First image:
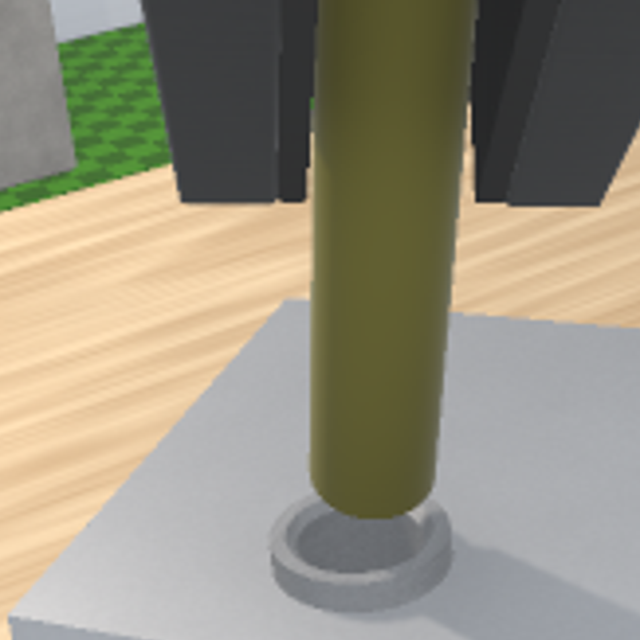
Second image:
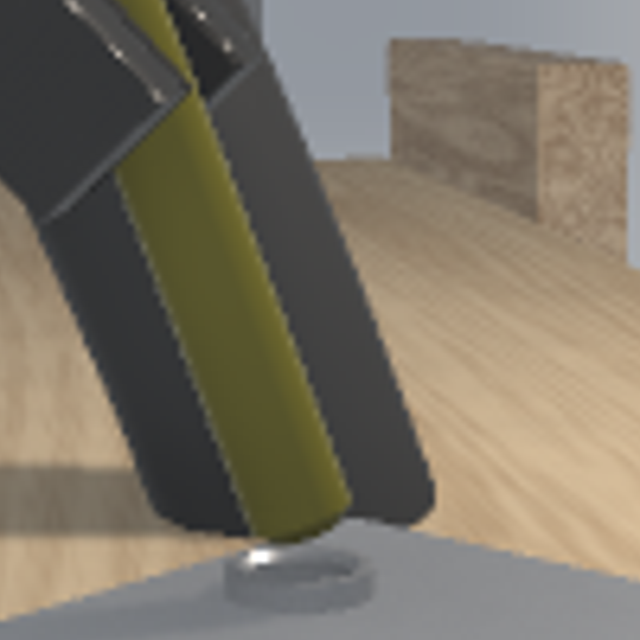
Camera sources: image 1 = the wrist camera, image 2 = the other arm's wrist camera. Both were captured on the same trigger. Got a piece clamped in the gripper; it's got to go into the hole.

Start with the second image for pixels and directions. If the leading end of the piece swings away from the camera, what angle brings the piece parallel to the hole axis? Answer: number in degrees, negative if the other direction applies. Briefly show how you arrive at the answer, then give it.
If it were straight, the piece would be seen about 75° from end-on
It's seen about 77° from end-on
Its rear end leans 77 - 75 = 2° away from the camera, so its leading end points toward the camera
Answer: 2
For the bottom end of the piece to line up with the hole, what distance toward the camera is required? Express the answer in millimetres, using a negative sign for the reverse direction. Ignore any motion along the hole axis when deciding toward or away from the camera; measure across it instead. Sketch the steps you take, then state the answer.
The second image: leading end at (307, 532), hole at (299, 564)
The first image: leading end at (371, 483), hole at (359, 531)
Let g be the gap along the axis, d the offset away from the second image's camera, and s the offset to the right in the second image
s ≈ 0.9 mm
In the second image it looks 3.6 mm out along the axis: 0.96 g + 0.27 d = 3.6
In the first image it looks 1.6 mm across the axis (right is positive): -0.95 d - 0.32 s = 1.6
Solving: g = 4.3 mm, d = -2.0 mm
Answer: -2.0
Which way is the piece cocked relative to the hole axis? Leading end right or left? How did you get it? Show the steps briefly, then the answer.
Leading end at (307, 532)
30 mm back along its center line: (215, 288)
If it were straight, that would be at (304, 273)
The difference has a component of 89.4 px left
At about 8.92 px/mm, that's 89.4 / 8.92 = 10.0 mm
Its rear end leans asin(10.0 / 30) = 19° that way, so its leading end points right
Answer: Right
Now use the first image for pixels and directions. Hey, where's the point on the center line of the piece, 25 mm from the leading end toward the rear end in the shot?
(380, 300)
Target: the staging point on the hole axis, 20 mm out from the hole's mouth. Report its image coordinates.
(341, 350)
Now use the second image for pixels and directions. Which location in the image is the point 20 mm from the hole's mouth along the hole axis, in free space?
(298, 395)
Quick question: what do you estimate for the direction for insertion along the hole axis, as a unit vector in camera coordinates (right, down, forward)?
[0.03, 0.96, 0.28]
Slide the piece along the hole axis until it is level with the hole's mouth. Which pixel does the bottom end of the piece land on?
(307, 569)
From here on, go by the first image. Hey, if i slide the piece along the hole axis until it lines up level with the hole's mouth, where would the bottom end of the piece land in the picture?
(375, 521)
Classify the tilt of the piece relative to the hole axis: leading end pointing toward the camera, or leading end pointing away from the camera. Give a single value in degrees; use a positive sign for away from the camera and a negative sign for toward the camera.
19
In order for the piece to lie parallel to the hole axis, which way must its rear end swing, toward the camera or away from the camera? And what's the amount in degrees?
19° away
